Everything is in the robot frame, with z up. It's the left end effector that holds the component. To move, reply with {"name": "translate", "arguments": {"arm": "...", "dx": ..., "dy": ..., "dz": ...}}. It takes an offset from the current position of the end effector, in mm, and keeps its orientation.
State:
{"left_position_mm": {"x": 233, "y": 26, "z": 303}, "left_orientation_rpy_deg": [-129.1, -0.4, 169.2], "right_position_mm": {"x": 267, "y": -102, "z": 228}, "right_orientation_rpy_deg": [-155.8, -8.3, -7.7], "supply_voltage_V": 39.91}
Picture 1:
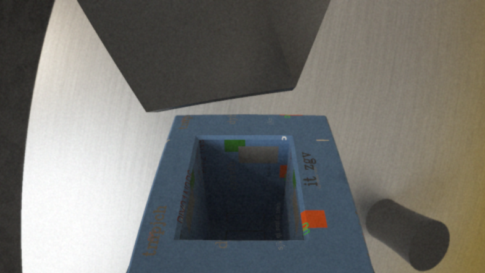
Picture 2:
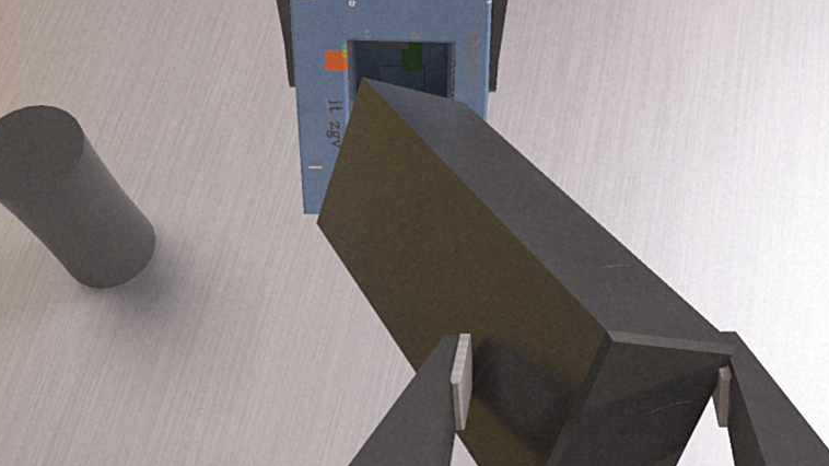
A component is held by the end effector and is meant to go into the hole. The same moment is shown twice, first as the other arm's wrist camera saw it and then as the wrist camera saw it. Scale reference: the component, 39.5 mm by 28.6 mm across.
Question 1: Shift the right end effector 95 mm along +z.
{"name": "translate", "arguments": {"arm": "right", "dx": 0, "dy": 0, "dz": 95}}
